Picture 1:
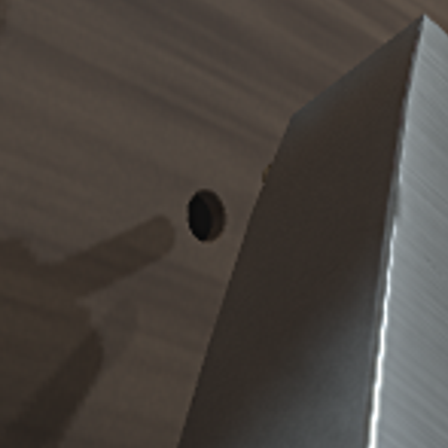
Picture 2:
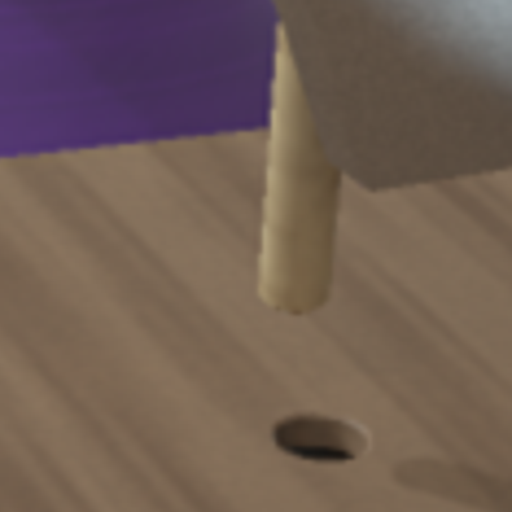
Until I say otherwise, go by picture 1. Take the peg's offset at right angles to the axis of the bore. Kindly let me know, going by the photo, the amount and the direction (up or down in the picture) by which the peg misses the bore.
Up, 2 mm
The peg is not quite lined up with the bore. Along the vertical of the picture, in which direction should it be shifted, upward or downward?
Downward
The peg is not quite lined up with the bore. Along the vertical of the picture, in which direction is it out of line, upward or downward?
Upward
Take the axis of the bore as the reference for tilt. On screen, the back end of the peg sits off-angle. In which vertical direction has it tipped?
Up
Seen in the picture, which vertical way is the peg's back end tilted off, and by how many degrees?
Up, 9°
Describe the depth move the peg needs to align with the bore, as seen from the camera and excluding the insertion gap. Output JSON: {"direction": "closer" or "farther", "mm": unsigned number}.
{"direction": "closer", "mm": 1}
